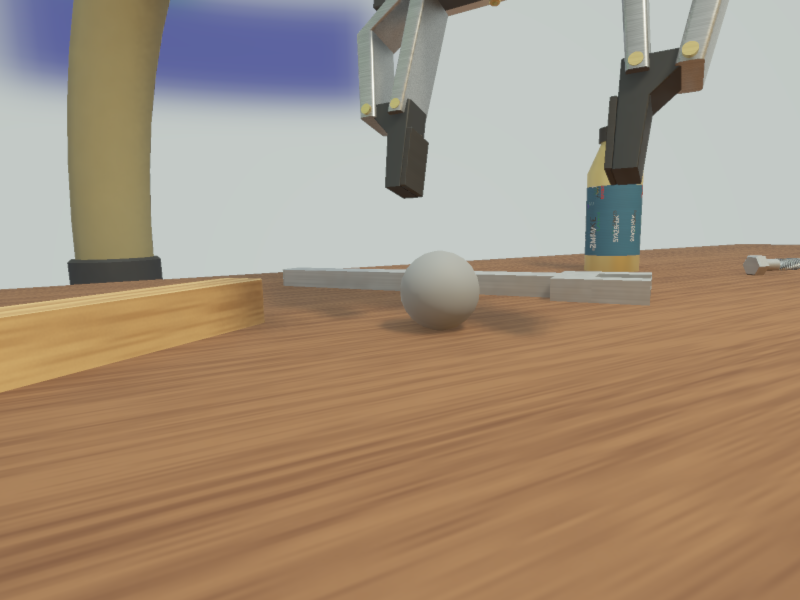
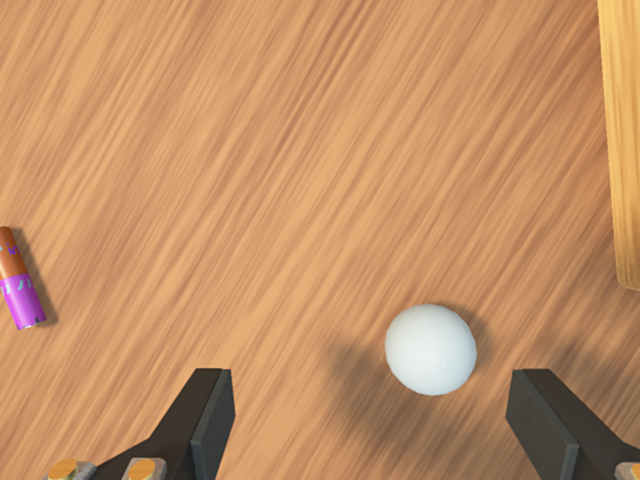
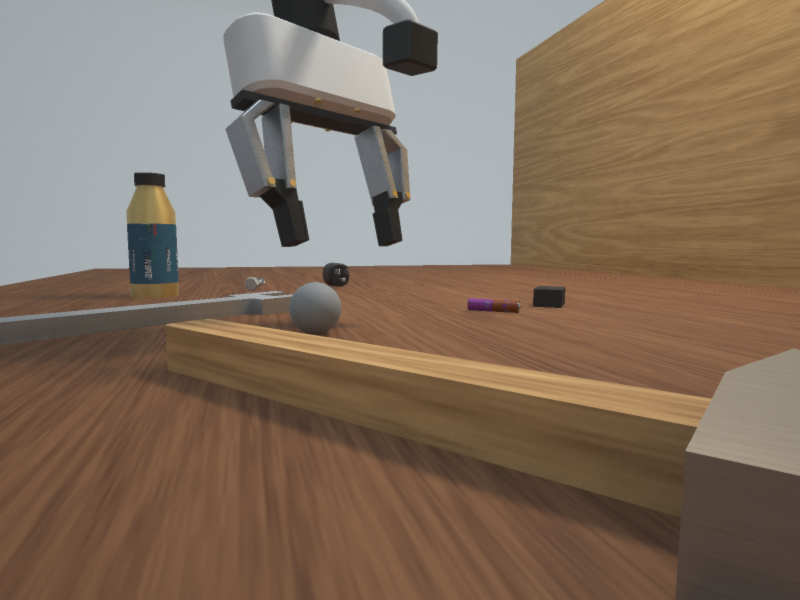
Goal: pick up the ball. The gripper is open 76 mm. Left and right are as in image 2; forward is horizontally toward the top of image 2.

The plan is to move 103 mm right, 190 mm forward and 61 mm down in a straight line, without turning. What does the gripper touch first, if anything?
The hammer
